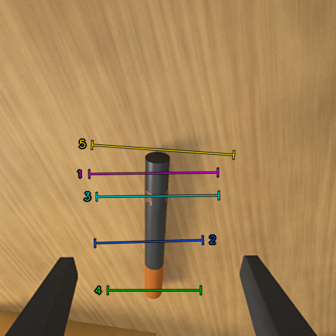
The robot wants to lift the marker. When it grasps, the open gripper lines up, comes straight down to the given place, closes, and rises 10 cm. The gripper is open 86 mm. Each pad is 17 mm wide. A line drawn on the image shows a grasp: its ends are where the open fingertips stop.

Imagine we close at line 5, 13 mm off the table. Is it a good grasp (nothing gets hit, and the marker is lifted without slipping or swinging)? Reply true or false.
false
